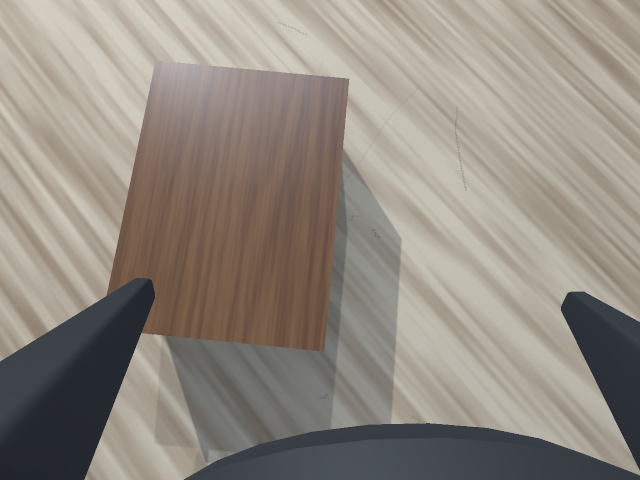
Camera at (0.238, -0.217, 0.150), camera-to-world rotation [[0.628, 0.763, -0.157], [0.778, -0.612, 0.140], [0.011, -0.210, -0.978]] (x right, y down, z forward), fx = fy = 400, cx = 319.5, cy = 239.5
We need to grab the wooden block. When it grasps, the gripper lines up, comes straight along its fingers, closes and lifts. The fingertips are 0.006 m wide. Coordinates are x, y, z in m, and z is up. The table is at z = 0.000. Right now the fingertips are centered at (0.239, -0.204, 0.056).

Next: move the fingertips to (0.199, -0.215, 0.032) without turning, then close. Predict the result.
It's held firmly, and lifts cleanly.

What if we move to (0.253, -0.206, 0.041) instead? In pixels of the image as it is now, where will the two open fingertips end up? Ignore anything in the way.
(203, 339) and (566, 349)

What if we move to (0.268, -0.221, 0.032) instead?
(197, 416) and (546, 426)

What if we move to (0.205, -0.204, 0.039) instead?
(110, 201) and (444, 211)

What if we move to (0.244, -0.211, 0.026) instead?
(183, 324) and (500, 333)

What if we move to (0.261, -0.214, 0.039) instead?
(194, 383) and (561, 394)

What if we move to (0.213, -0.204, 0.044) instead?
(118, 218) and (469, 229)
